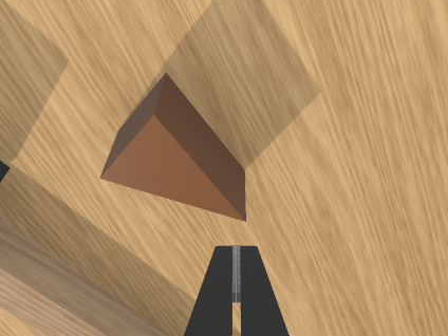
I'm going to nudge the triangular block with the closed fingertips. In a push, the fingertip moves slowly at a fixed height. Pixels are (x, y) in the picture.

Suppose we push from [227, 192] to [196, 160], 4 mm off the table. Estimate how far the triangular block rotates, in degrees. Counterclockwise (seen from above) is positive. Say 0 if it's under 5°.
19
